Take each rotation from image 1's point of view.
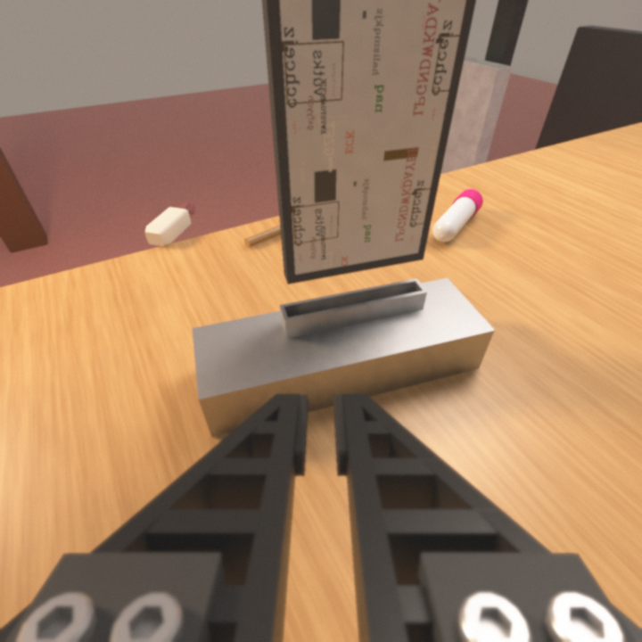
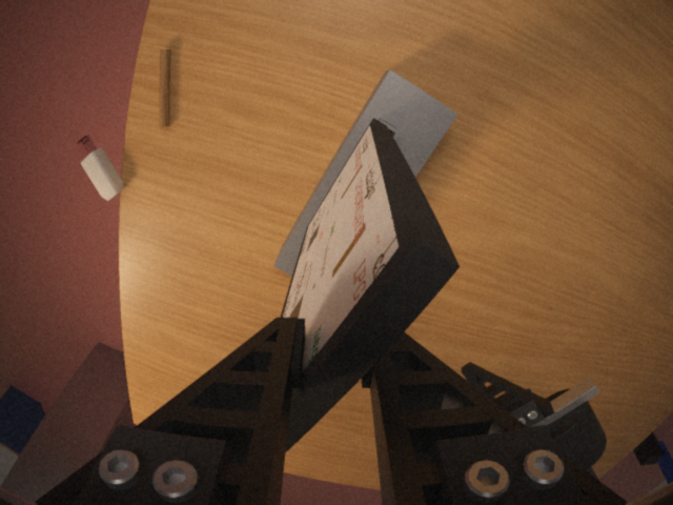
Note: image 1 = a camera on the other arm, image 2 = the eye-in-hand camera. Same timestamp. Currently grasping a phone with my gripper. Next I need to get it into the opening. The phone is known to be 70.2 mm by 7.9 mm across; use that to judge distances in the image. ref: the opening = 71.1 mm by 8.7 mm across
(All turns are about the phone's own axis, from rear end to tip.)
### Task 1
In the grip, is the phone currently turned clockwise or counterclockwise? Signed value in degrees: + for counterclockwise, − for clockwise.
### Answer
-29.5
